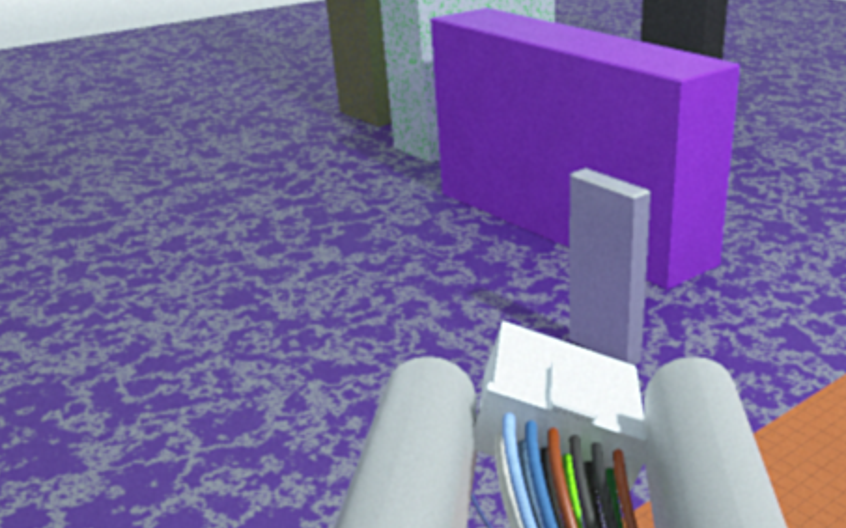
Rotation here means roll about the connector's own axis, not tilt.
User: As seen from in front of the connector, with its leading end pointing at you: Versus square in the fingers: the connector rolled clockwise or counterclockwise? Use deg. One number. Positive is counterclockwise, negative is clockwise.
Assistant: +20.4
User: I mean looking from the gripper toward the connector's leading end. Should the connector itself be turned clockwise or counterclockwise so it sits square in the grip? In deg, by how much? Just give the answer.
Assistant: 20.4° counterclockwise
